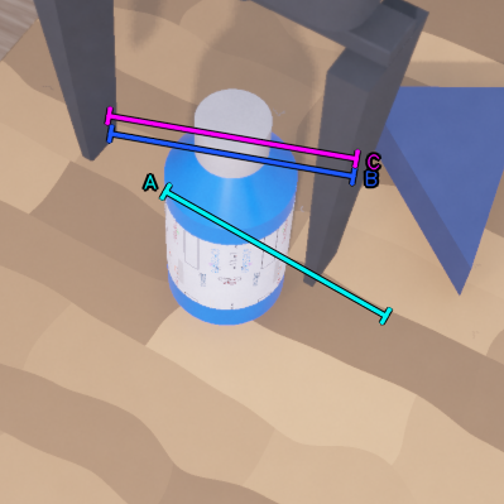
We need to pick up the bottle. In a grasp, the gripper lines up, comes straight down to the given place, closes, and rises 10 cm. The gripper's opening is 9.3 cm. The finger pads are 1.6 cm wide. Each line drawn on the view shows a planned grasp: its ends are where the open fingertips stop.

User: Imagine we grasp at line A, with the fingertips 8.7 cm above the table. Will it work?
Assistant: No
